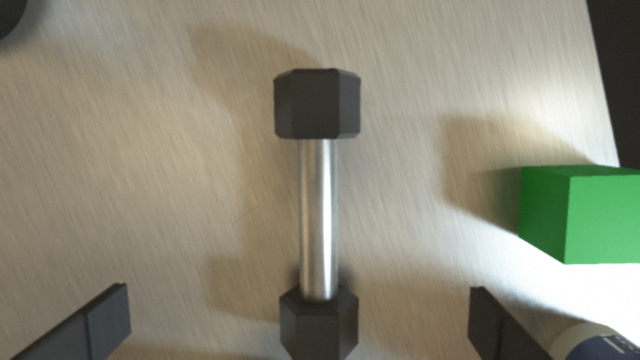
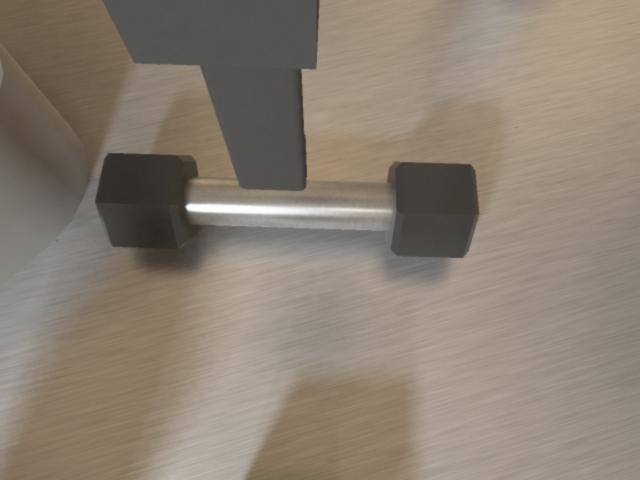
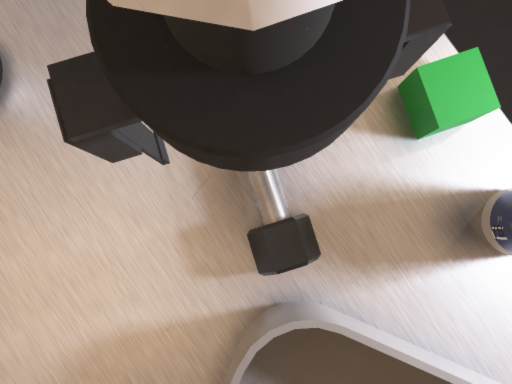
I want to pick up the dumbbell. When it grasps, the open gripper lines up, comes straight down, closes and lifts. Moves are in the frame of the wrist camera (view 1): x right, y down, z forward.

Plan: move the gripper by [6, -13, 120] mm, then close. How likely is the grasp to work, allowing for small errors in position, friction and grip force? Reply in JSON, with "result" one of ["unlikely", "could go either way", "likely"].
{"result": "could go either way"}

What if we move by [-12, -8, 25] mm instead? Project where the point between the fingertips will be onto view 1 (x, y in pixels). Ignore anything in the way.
[267, 261]

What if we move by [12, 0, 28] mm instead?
[334, 282]
